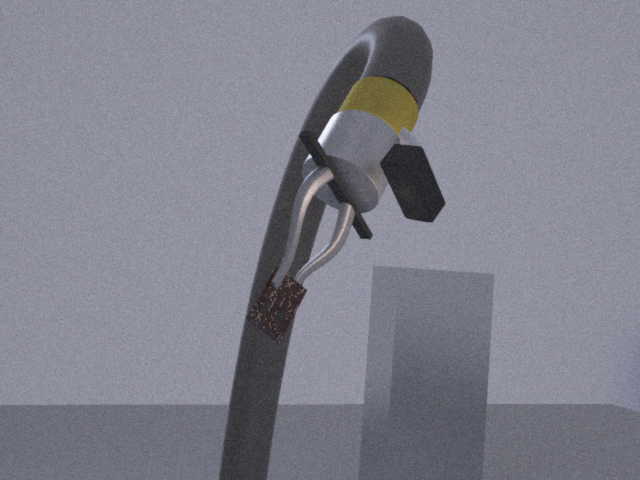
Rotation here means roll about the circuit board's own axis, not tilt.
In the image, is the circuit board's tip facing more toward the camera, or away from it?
toward

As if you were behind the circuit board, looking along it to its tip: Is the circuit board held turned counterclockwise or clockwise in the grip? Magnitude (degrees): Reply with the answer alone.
clockwise, 24 degrees

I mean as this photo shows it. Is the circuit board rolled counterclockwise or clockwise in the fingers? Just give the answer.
counterclockwise
